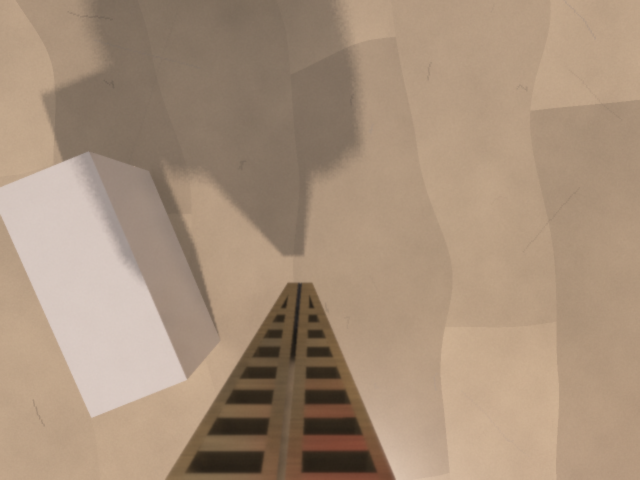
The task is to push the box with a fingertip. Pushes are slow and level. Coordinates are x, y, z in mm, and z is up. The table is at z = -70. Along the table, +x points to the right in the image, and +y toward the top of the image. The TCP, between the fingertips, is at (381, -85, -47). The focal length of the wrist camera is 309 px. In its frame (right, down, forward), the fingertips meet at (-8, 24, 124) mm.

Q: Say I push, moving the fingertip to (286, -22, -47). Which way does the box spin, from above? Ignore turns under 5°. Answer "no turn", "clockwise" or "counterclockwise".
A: counterclockwise

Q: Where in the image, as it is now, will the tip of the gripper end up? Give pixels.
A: (56, 139)

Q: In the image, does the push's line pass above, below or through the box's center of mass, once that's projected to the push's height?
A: Above it
